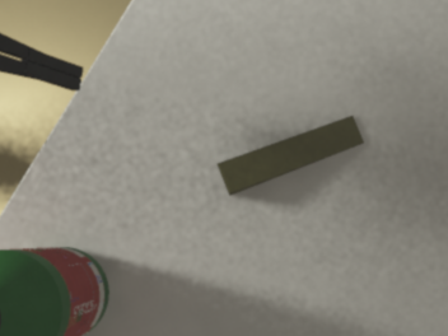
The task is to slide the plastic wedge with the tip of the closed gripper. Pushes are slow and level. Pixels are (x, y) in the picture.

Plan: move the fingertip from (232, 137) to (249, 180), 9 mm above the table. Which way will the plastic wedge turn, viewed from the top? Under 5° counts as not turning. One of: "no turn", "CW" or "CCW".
CCW
